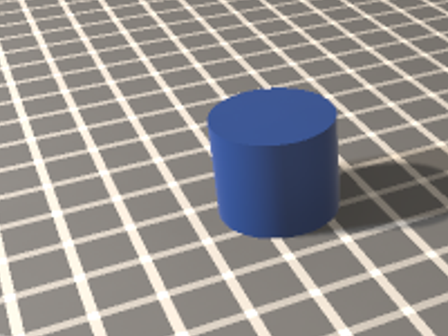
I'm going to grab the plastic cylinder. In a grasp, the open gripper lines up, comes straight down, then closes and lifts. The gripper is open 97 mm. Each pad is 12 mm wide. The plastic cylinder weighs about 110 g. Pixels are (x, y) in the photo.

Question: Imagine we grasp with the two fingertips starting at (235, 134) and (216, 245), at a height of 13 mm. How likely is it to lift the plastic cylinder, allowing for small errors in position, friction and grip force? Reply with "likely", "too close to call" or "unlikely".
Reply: too close to call
